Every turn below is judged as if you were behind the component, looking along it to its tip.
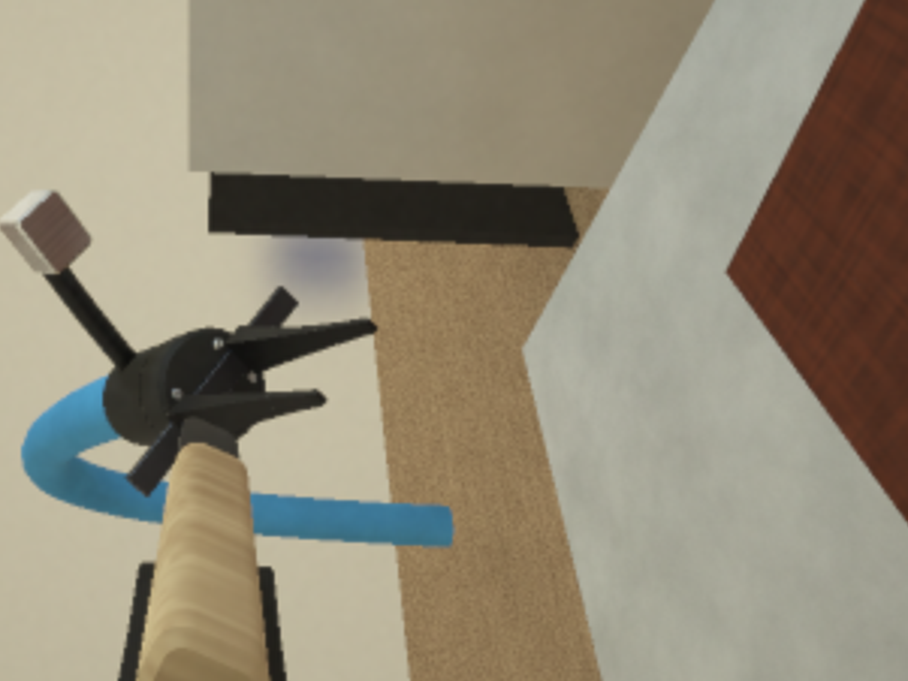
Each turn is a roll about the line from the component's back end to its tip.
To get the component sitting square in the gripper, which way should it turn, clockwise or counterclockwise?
Counterclockwise

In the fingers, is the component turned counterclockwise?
No
